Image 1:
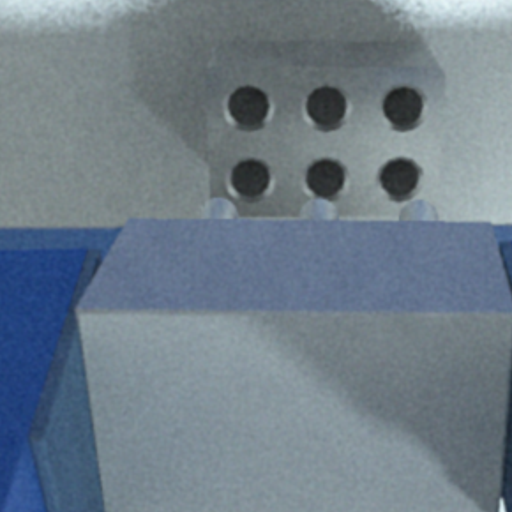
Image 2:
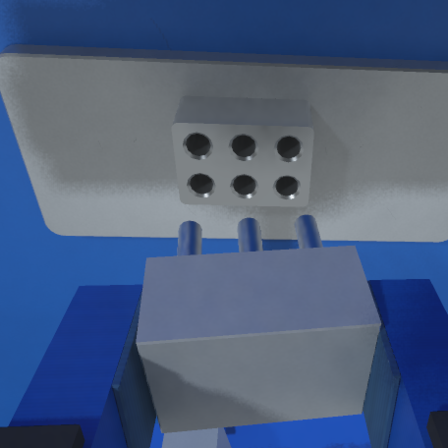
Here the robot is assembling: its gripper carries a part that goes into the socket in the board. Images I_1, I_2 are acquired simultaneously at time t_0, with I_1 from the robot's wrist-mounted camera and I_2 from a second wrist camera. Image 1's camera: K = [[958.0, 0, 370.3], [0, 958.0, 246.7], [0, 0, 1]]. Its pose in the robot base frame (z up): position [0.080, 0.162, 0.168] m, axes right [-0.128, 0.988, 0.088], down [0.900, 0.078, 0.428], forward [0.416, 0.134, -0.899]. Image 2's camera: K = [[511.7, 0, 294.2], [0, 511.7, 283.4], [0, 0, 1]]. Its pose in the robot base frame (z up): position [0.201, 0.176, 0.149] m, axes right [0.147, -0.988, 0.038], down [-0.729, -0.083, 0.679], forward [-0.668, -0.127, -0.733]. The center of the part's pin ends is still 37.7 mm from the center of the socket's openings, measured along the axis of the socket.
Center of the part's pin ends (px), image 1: (319, 261)
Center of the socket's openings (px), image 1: (326, 144)
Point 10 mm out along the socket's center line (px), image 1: (329, 166)
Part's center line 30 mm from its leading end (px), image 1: (303, 400)
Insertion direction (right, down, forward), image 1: [-0.09, -0.43, 0.90]
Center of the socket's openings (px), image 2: (244, 167)
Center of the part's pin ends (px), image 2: (249, 249)
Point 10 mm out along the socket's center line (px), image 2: (242, 187)
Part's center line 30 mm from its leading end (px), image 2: (260, 357)
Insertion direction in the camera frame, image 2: [-0.04, -0.68, 0.73]
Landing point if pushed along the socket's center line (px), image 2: (253, 161)
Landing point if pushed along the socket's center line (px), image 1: (309, 156)
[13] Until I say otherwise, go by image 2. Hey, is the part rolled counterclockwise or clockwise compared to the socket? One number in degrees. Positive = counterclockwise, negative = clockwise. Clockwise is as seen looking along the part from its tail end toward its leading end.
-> 1
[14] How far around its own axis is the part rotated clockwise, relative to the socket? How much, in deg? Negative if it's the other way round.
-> -1
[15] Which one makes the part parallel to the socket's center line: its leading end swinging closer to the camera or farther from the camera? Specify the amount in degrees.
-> 0°
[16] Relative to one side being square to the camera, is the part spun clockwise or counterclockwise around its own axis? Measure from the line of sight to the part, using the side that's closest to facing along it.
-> Clockwise
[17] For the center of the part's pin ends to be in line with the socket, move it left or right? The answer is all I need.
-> Left
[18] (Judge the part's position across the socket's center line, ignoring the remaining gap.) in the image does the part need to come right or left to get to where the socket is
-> left
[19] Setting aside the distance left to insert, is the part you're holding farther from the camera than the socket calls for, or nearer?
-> Nearer
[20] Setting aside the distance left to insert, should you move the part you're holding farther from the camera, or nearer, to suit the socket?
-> Farther
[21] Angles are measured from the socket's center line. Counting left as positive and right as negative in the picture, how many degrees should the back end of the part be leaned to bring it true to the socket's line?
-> 5°
